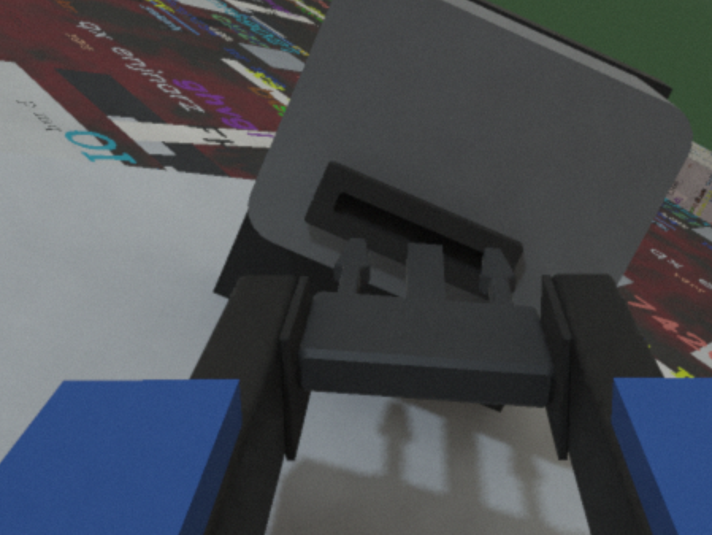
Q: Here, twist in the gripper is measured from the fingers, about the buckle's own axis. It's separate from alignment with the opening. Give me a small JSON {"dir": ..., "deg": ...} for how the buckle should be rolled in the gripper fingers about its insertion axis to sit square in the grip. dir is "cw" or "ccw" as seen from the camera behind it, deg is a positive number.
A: {"dir": "ccw", "deg": 5}
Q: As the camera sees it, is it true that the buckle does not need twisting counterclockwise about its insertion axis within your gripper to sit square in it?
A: No
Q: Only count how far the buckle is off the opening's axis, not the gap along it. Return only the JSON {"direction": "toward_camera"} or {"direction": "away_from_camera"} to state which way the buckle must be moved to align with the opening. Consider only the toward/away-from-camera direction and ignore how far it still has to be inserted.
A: {"direction": "toward_camera"}
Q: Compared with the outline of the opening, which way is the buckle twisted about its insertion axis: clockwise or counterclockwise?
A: It's twisted counterclockwise.
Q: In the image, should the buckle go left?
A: Yes
